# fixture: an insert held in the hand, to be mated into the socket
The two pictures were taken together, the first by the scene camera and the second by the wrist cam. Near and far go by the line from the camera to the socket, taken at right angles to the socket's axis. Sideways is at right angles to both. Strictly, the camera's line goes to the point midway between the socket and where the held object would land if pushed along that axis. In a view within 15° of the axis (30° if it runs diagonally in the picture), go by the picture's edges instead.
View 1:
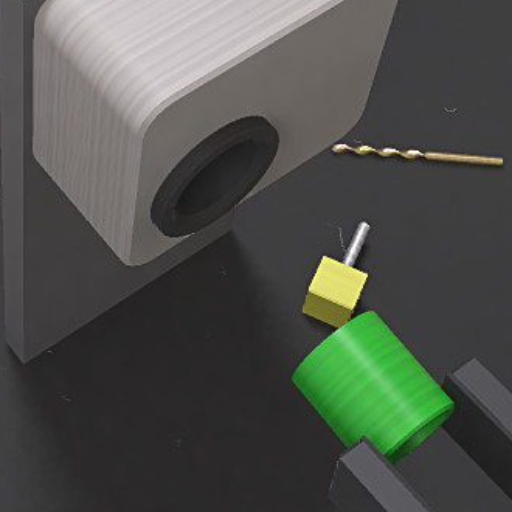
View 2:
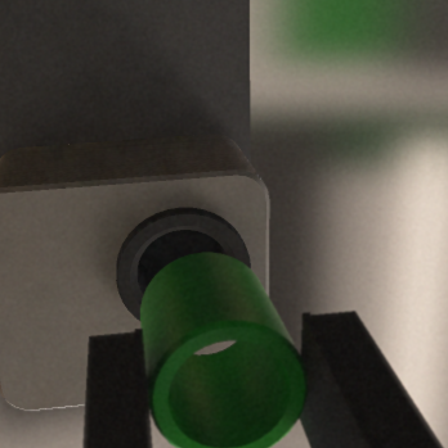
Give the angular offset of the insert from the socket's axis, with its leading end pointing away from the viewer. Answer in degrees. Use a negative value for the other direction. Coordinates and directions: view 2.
4
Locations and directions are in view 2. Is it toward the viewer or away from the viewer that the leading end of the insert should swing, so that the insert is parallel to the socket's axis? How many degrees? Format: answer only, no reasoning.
4° toward
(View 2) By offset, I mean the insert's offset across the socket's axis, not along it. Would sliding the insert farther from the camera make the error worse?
No
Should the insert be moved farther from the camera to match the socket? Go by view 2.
Yes
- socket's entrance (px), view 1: [221, 183]
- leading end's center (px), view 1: [333, 346]
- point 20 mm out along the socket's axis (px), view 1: [274, 241]
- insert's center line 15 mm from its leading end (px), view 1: [375, 395]
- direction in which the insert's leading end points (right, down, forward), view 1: [-0.59, -0.70, 0.40]
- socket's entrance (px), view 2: [184, 275]
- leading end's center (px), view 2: [204, 311]
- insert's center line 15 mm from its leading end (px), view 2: [216, 350]
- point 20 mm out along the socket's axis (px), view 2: [193, 313]
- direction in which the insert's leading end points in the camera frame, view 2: [-0.09, -0.27, 0.96]
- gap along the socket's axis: 44.5 mm
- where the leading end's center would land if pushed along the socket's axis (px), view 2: [180, 225]
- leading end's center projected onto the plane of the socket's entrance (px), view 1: [215, 215]
